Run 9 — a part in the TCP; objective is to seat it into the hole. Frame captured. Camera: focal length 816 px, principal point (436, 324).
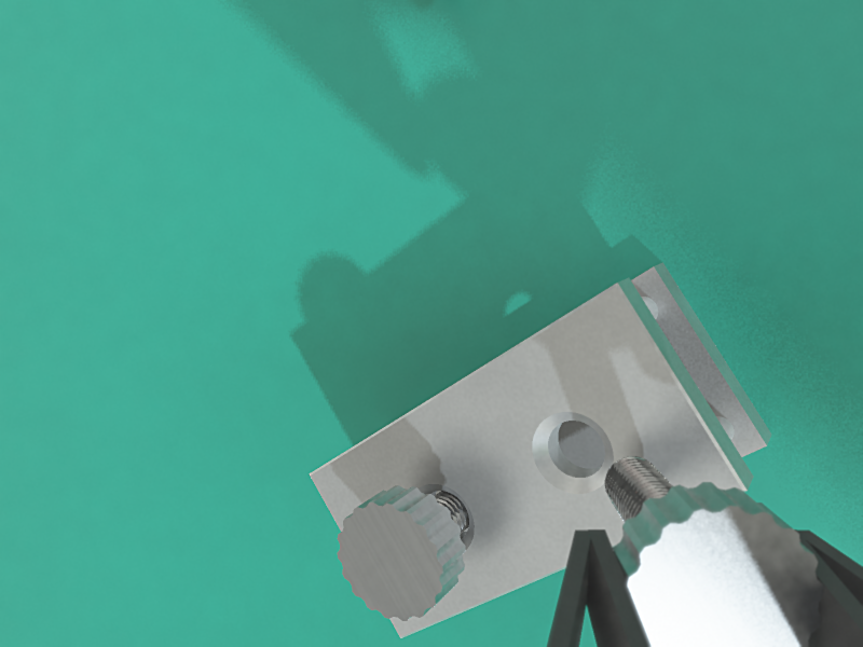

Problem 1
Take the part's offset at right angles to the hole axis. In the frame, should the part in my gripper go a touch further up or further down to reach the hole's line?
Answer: up

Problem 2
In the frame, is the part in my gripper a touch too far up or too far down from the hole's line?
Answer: down

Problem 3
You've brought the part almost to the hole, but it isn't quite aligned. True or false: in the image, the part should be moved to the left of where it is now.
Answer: True

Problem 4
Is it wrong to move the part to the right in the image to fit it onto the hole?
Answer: Yes

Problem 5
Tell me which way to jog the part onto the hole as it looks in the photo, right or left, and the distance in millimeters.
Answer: Left, 10.7 millimeters

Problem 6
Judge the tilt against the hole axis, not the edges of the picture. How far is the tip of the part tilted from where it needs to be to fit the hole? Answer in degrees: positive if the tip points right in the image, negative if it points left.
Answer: -29°

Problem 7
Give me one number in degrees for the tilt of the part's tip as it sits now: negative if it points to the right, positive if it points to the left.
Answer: +29°

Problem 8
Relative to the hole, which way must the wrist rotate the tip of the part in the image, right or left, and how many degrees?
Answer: Right, 29 degrees
